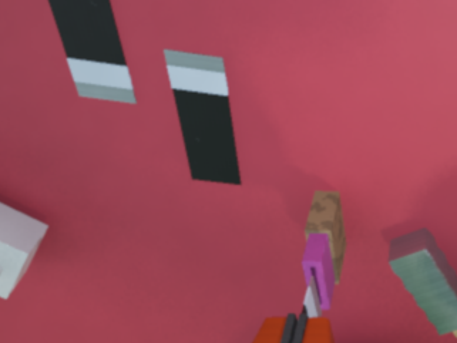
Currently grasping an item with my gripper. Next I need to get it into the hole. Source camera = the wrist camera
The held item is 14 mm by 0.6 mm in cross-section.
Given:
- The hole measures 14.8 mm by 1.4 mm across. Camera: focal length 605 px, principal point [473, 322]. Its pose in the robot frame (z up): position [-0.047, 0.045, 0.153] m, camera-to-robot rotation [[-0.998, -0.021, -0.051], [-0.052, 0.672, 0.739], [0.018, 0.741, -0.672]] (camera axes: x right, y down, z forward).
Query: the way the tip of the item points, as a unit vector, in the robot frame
[-0.03, 0.00, -1.00]

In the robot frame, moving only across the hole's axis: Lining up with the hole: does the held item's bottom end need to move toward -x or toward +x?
+x

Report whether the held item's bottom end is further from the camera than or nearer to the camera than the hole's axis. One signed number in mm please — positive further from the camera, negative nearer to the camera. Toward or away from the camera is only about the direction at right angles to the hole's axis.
-3.5

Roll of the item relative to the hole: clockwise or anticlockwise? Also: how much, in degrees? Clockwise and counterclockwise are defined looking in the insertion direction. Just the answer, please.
2° anticlockwise

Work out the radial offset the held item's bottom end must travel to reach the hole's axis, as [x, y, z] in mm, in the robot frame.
[1.5, 3.2, 0.0]

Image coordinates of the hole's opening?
[316, 287]

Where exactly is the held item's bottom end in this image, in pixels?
[316, 295]

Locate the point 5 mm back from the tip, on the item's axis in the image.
[313, 308]

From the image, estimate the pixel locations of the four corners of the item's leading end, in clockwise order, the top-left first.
[311, 276], [313, 276], [321, 312], [319, 312]

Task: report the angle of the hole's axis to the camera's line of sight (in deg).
46

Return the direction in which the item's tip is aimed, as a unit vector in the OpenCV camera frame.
[0.01, -0.74, 0.67]

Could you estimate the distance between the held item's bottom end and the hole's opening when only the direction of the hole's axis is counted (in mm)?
6.2

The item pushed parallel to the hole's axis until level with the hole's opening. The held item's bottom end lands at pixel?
[320, 279]
